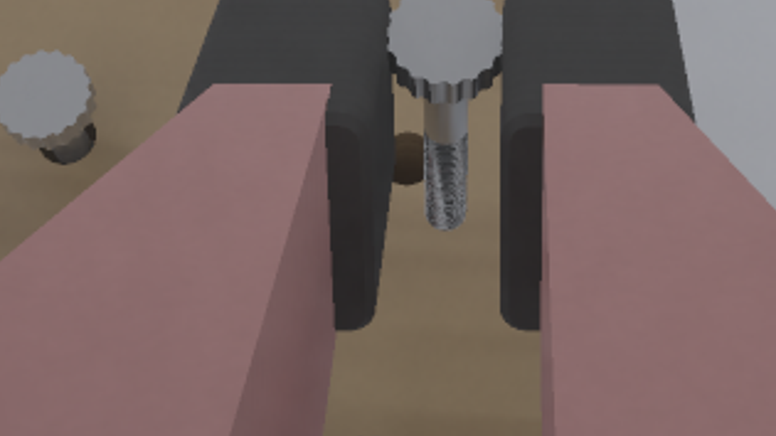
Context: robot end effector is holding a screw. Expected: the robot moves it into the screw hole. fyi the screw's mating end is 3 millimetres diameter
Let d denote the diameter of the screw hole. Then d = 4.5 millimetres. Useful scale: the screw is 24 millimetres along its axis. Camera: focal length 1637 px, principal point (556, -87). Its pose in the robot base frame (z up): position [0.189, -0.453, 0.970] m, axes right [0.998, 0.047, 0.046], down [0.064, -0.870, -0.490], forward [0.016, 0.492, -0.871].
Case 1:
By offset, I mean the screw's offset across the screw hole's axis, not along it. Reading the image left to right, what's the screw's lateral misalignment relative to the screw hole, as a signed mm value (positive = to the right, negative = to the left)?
+2.6 mm

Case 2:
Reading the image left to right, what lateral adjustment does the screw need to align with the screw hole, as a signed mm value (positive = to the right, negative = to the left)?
-2.6 mm

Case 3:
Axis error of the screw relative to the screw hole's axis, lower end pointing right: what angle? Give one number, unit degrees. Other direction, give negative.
-1.3

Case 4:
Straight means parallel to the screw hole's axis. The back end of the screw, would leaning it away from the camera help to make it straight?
No

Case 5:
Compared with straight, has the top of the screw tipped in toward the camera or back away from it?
It has tipped 7.2 degrees back away from the camera.

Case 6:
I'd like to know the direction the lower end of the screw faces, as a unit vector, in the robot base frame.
[0.00, -0.13, -0.99]

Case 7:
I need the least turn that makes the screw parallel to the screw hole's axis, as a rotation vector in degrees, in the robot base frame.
[7, 0, 0]

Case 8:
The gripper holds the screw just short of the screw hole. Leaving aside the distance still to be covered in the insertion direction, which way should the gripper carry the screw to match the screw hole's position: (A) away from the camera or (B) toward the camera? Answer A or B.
A

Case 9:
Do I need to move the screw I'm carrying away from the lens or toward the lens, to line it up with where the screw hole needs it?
I need to move it away from the lens.

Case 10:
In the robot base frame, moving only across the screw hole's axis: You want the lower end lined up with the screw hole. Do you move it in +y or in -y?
+y

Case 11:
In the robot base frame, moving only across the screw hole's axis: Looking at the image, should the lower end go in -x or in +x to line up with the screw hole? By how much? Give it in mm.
3.9 mm -x

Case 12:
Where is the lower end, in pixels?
(445, 213)

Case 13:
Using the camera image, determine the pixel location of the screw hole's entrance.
(407, 158)

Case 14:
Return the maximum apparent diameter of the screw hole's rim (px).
57

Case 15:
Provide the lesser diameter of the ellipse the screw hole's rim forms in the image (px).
53

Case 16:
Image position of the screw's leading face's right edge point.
(466, 211)

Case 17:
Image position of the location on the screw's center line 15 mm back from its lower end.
(445, 107)

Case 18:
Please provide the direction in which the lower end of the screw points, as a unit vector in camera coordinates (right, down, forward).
[-0.05, 0.60, 0.80]

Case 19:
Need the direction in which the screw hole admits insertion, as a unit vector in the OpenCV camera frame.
[-0.05, 0.49, 0.87]

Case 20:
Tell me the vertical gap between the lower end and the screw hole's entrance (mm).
11.3

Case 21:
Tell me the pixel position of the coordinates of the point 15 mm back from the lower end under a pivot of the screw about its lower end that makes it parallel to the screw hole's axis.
(442, 134)

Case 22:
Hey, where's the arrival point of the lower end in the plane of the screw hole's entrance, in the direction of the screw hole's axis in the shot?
(447, 261)

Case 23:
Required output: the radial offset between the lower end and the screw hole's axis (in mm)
9.1

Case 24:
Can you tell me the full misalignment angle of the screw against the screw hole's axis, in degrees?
7.3
